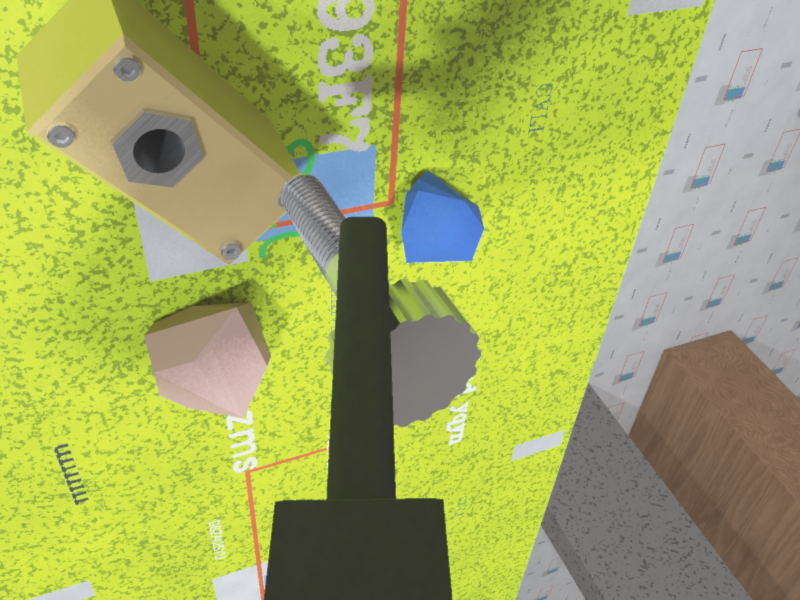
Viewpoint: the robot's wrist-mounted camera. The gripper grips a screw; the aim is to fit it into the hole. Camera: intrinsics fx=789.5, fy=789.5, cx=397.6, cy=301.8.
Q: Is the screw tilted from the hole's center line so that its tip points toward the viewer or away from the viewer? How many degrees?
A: Away, 5°

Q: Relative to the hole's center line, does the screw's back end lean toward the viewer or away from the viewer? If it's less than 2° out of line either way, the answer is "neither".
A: Toward

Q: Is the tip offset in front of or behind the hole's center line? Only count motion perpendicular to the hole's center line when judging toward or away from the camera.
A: Behind

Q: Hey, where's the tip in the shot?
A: (301, 193)

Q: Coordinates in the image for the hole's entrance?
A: (159, 151)

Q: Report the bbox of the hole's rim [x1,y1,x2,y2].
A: [133, 128, 185, 173]

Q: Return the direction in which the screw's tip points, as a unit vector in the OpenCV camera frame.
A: [-0.39, -0.58, 0.72]

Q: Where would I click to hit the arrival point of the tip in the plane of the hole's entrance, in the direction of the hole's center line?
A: (275, 145)

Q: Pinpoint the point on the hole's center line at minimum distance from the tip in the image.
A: (177, 202)
